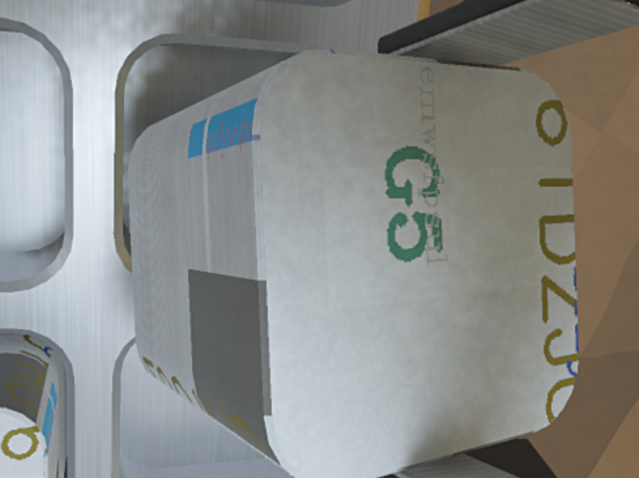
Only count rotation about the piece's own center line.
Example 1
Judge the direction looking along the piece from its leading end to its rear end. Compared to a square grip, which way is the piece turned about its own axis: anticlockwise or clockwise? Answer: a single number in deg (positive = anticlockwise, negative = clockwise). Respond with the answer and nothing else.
-7
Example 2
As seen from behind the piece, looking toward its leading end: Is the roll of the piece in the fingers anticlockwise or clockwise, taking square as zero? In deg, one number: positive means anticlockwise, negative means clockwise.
+7
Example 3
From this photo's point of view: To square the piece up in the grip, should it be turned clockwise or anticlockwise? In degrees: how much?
clockwise, 7 deg
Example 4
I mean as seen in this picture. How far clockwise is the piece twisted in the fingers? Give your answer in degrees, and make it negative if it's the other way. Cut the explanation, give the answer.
-7
